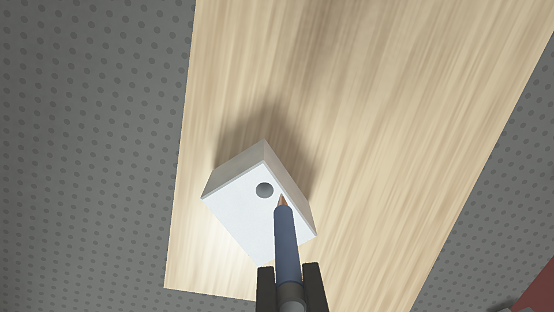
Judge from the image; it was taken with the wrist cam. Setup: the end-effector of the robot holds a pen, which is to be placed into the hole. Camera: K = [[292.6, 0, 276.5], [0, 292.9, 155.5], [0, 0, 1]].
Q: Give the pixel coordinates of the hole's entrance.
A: (264, 190)

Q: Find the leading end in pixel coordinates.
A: (281, 194)

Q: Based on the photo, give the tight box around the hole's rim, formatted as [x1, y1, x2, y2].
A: [255, 182, 273, 198]

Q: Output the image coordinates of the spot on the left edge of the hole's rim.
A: (255, 190)

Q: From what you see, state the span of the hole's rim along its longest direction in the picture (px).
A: 18

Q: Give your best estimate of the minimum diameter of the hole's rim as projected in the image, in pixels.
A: 16

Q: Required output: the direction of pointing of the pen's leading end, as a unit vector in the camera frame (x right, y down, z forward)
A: [-0.03, -0.36, 0.93]

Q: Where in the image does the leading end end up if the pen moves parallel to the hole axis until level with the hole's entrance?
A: (280, 185)

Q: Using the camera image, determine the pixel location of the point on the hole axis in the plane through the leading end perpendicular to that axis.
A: (264, 199)

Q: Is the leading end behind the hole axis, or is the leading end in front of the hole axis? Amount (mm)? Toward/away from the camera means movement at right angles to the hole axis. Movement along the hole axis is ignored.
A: 3 mm in front

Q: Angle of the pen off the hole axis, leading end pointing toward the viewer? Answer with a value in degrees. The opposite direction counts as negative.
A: 0

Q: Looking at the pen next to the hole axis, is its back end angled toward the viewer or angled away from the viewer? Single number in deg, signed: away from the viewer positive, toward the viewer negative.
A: 0
